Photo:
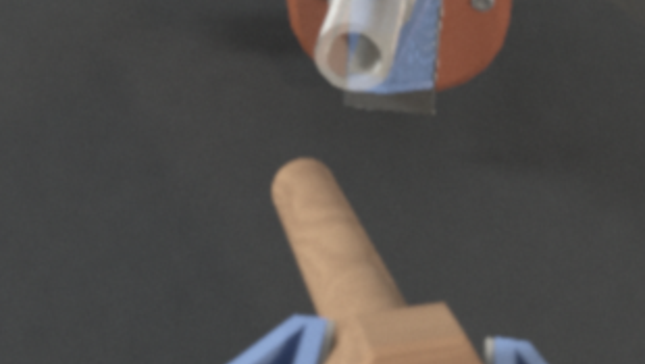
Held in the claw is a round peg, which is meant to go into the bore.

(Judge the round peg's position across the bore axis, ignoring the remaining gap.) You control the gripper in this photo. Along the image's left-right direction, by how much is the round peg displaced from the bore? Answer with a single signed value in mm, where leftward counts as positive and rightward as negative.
+1.4 mm
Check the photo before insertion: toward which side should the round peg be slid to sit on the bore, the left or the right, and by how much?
The right, 1.4 mm
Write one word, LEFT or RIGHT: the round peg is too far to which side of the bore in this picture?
LEFT
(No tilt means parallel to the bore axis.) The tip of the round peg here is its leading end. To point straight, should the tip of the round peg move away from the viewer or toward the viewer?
toward
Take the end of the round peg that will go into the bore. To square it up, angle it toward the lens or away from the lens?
Toward the lens
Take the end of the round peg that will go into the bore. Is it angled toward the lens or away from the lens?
Away from the lens
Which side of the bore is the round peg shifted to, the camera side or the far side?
The far side, 4.1 mm.
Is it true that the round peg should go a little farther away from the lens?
No
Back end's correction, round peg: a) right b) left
b
